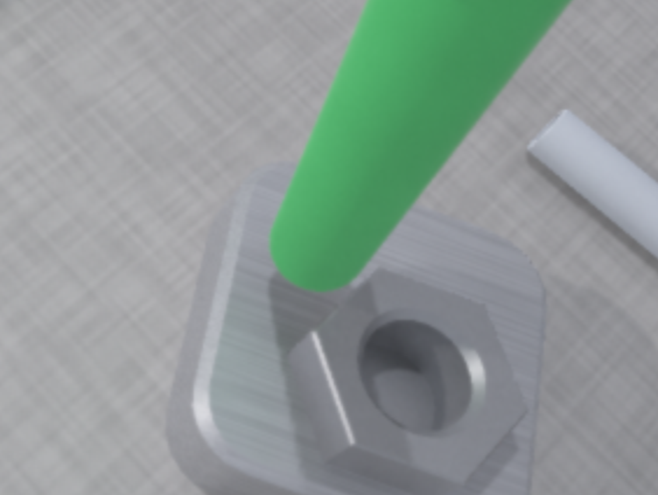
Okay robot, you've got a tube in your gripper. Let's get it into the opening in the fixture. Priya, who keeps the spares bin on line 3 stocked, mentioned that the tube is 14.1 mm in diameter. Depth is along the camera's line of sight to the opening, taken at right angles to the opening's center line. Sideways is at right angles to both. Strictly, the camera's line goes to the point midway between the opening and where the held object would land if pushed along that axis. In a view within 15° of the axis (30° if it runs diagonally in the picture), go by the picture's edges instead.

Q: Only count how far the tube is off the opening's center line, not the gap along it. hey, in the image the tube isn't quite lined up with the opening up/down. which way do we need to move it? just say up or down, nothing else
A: down
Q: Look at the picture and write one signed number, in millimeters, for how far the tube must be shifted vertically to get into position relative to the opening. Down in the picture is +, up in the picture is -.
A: +22.8 mm
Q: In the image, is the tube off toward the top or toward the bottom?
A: Top
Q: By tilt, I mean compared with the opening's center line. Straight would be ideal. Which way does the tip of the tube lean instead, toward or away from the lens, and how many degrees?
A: Away from the lens, 20°
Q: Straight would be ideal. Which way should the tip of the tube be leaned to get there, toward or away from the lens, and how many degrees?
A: Toward the lens, 20°
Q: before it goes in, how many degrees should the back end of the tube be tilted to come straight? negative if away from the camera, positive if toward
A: -20°
